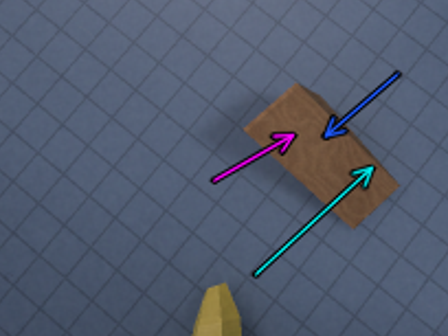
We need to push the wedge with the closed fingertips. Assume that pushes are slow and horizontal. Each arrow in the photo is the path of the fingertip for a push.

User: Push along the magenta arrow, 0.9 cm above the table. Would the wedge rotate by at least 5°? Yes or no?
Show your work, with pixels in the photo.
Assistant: The push goes from (214, 180) to (292, 135).
In the photo, it goes mostly right.
The center of mass is at (317, 145). Projected to the push's height, it's at (321, 146).
The push's line passes above the center of mass.
Pushing right, above the center of mass, turns it clockwise.
Answer: Yes
